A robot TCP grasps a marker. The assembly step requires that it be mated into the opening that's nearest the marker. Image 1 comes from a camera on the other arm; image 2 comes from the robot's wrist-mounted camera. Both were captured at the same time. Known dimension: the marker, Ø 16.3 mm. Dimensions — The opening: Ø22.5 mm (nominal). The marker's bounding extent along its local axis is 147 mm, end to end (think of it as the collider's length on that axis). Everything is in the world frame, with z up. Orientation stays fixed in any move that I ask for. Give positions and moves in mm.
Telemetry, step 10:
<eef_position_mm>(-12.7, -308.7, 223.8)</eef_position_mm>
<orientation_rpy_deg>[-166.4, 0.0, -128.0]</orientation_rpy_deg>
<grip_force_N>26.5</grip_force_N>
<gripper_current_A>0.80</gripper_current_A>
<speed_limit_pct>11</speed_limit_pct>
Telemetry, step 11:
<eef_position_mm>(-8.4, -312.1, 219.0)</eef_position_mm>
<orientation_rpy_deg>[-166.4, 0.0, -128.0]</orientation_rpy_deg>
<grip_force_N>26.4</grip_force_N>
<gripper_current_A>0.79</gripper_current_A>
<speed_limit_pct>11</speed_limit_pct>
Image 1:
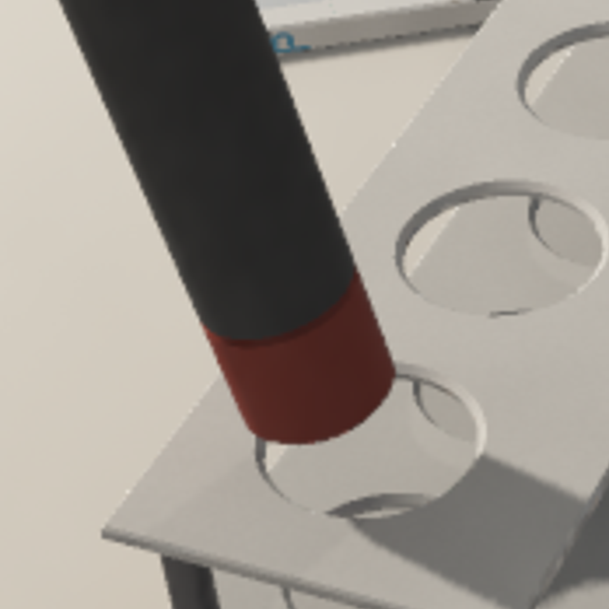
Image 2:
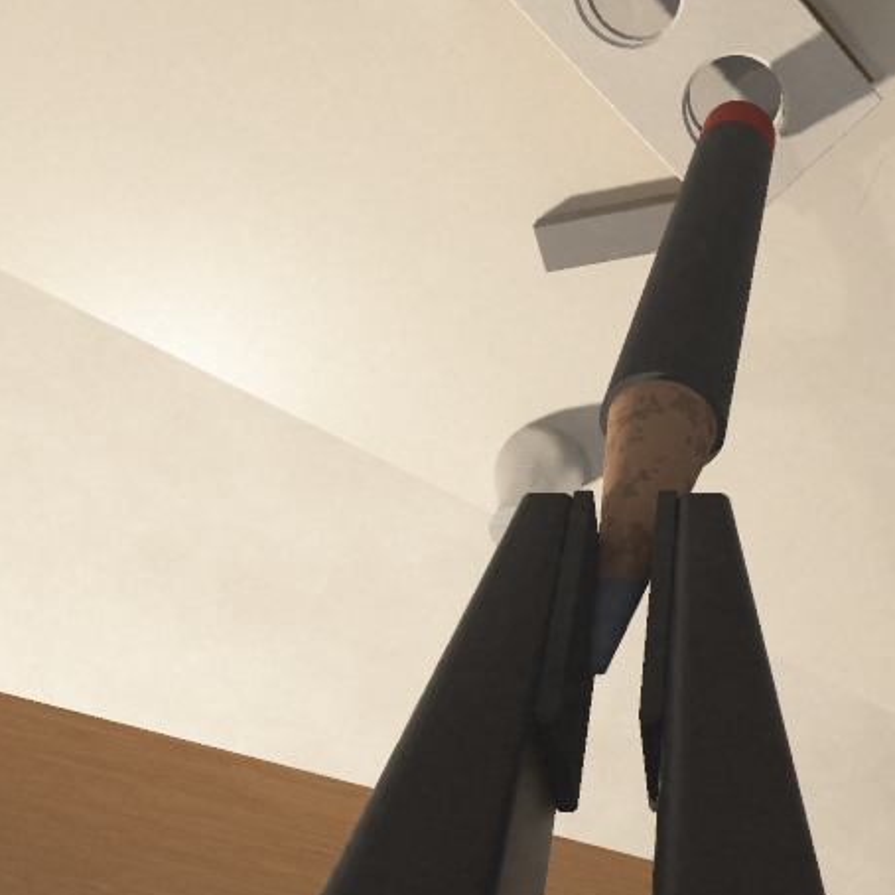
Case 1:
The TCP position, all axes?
(-8.4, -312.1, 219.0)
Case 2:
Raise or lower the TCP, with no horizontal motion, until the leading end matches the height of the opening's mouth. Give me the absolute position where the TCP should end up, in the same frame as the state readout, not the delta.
(-8.4, -312.1, 210.9)
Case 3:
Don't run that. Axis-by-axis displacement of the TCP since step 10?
(4.3, -3.4, -4.8)
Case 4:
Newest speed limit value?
11%
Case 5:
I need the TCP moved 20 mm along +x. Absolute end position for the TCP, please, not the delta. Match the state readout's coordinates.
(11.6, -312.1, 219.0)
